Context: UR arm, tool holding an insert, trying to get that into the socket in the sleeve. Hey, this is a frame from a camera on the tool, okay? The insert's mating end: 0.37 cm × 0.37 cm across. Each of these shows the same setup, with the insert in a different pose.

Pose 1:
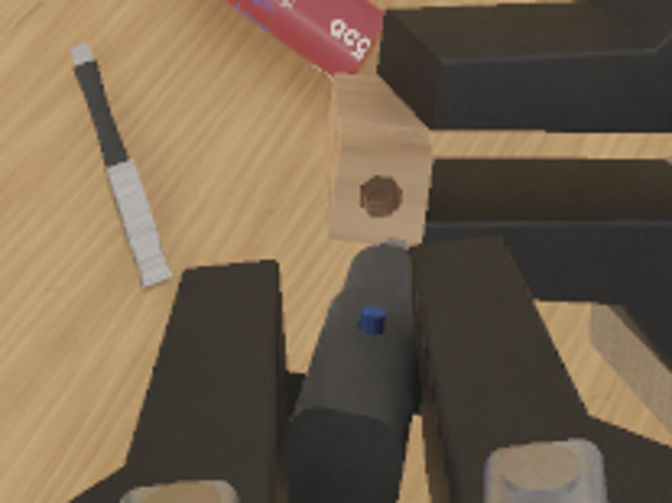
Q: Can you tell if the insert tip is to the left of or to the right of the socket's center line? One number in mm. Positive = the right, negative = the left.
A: 0.4
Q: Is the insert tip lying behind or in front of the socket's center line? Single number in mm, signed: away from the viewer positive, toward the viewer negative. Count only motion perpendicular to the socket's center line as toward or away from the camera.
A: 1.4
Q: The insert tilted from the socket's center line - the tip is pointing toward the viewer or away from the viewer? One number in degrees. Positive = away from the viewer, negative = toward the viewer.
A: 7
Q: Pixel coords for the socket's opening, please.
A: (380, 197)
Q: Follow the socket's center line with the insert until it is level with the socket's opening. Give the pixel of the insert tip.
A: (387, 209)

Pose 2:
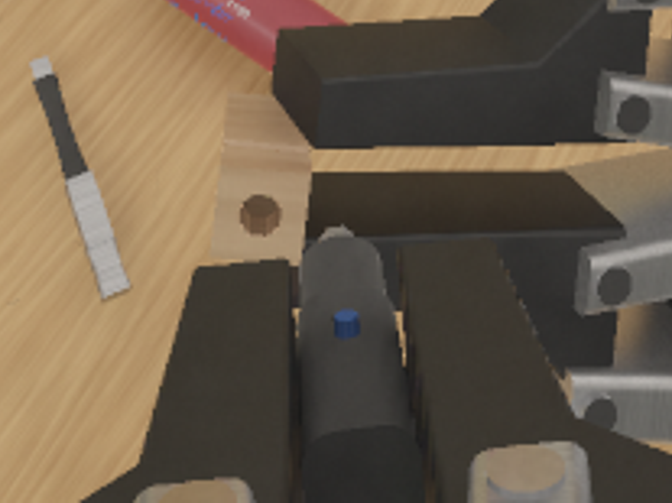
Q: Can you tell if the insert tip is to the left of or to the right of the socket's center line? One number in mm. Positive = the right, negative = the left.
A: 7.7
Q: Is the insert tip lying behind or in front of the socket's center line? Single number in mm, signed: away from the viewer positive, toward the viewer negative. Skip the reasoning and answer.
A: -3.2
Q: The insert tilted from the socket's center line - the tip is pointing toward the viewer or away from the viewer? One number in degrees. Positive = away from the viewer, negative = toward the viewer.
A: 3
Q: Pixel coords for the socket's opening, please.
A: (260, 216)
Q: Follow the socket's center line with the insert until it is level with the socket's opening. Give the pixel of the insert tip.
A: (333, 183)

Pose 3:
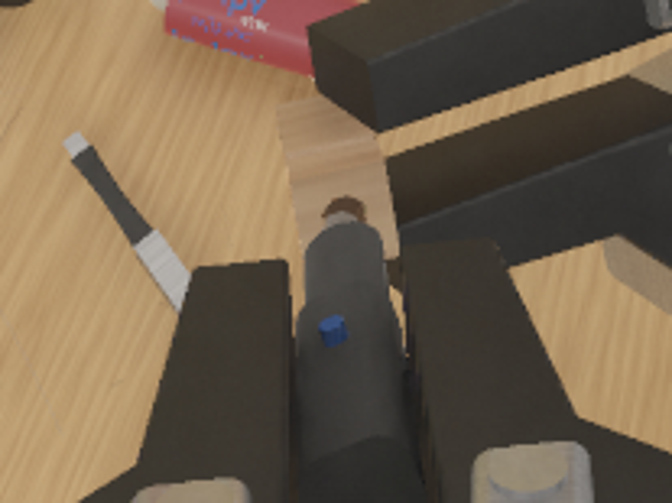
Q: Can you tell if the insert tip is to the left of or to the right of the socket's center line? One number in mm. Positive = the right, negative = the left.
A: -0.7
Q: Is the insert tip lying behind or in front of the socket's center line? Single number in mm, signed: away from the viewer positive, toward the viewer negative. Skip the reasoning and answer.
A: -1.3
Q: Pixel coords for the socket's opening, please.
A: (345, 218)
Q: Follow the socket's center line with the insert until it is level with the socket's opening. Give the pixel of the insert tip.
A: (335, 207)

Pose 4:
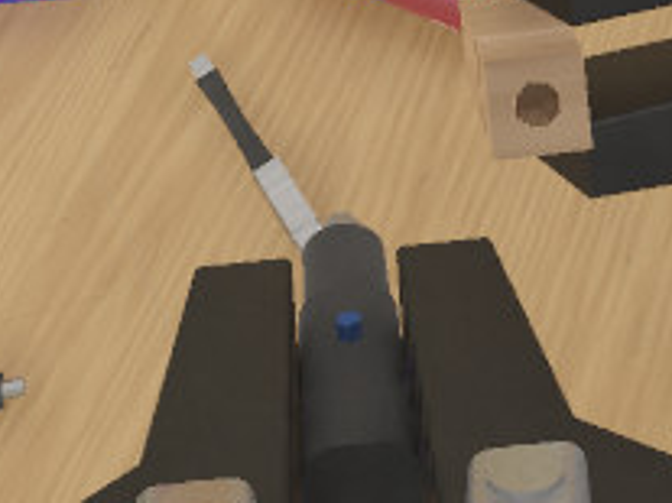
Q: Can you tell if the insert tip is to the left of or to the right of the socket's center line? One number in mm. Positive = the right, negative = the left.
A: -21.3
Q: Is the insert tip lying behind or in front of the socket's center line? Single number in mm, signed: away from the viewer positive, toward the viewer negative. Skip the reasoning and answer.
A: 6.6
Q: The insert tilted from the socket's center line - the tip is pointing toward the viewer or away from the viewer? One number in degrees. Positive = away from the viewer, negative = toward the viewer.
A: 0
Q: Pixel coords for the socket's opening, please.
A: (538, 105)
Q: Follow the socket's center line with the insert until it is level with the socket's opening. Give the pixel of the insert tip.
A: (341, 229)

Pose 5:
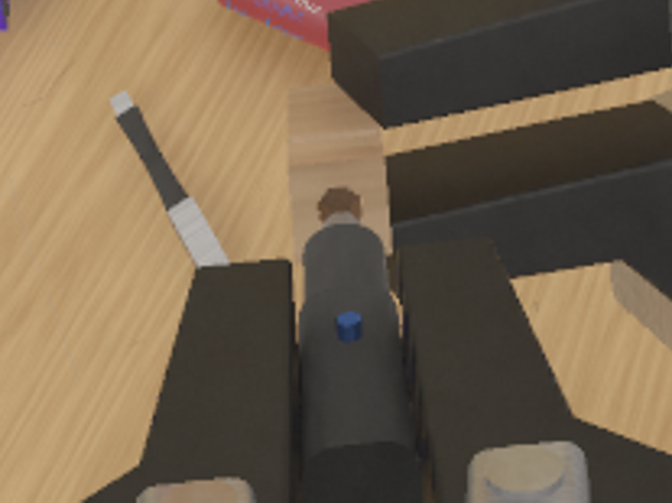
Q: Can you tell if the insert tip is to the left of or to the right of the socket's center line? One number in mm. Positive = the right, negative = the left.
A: 0.0
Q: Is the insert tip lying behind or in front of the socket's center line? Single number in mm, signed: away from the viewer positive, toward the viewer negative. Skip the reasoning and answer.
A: 0.0
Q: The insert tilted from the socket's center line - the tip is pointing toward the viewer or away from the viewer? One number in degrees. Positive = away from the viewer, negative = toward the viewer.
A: 0
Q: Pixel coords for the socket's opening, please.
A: (340, 209)
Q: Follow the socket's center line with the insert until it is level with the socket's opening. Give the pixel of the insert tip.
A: (340, 209)

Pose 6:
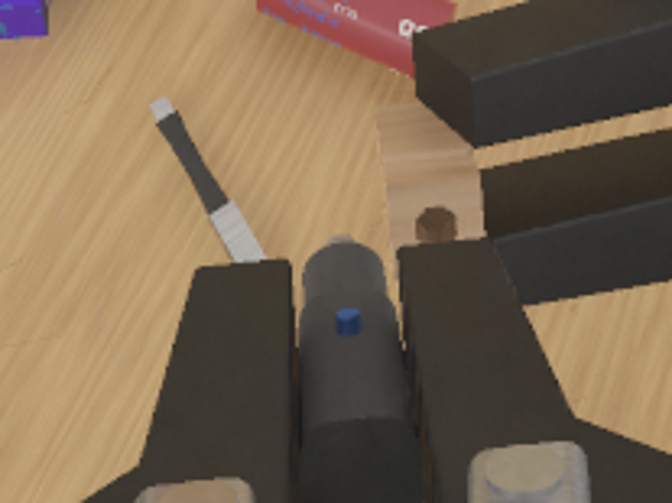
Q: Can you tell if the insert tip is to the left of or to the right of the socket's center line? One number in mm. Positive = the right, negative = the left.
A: -9.6
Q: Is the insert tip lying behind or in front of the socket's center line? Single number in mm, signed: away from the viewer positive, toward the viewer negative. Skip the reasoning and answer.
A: -3.0
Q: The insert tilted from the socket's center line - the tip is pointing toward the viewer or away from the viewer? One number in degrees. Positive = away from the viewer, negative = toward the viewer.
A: 5
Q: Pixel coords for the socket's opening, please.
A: (436, 228)
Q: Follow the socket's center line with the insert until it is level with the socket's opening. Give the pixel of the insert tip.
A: (338, 214)

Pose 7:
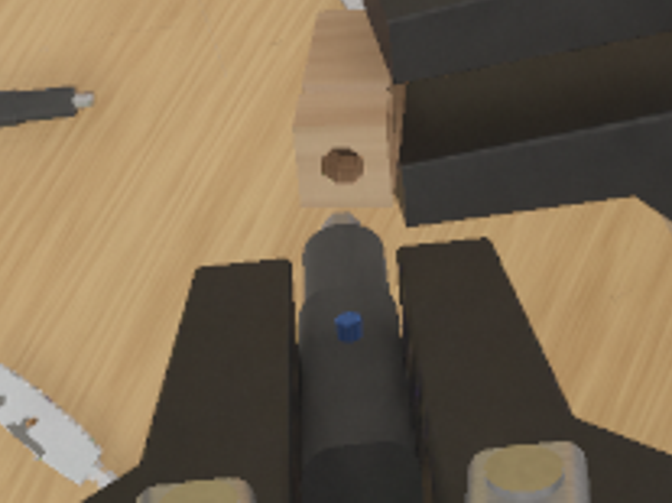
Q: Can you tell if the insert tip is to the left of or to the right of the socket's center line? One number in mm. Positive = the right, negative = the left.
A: 0.9
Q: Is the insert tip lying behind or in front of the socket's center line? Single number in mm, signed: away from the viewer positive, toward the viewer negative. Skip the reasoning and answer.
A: -1.4
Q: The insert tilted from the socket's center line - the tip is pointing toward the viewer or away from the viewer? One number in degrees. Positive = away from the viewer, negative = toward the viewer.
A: 15
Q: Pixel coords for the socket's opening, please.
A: (342, 166)
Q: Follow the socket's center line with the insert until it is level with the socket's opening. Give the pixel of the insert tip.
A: (353, 157)
